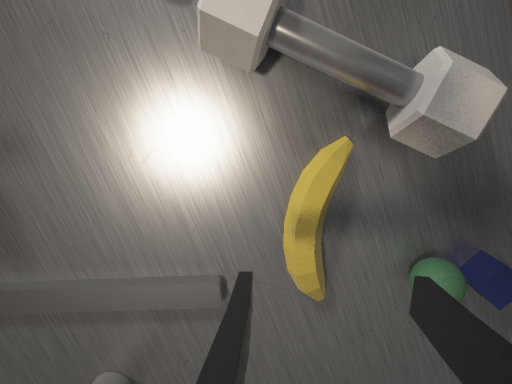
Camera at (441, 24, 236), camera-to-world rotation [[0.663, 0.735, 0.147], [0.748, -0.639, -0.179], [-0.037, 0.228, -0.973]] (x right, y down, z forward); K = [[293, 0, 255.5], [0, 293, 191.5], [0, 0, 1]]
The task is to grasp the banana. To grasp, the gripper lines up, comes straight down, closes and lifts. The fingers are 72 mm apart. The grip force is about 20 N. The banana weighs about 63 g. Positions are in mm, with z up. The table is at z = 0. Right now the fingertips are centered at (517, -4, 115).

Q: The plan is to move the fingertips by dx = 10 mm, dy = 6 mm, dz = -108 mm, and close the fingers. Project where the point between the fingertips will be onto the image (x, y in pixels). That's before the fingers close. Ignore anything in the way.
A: (316, 222)

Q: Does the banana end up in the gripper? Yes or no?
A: Yes
